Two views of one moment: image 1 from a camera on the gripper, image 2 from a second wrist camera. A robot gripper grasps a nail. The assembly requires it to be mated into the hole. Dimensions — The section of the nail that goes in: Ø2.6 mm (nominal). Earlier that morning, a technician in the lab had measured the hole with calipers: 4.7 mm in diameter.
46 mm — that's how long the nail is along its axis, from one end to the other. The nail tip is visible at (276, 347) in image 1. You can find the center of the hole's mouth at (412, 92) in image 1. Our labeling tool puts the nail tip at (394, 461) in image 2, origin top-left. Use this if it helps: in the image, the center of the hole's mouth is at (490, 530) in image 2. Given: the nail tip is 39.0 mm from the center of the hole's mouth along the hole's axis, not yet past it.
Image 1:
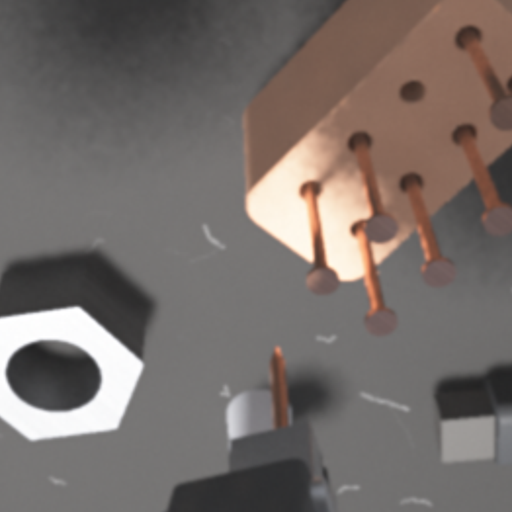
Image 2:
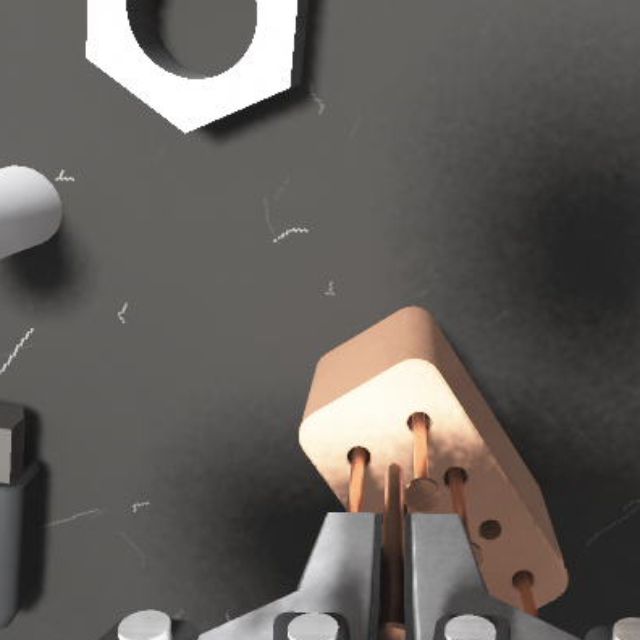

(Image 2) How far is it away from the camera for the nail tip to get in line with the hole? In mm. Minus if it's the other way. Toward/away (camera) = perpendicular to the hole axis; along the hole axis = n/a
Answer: 36.0

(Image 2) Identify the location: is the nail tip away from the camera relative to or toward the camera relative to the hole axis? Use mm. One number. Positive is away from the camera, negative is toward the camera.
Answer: -36.0

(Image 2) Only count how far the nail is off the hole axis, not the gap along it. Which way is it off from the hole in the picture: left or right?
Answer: Left

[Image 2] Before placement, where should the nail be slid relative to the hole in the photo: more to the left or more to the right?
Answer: It should be slid more to the right.
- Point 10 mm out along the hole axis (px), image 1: (421, 116)
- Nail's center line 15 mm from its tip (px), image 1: (280, 409)
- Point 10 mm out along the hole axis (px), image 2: (495, 556)
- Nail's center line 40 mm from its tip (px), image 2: (392, 616)
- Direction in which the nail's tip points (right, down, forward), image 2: [0.01, -0.34, 0.94]
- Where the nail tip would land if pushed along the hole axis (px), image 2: (395, 374)
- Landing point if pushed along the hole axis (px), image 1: (267, 223)
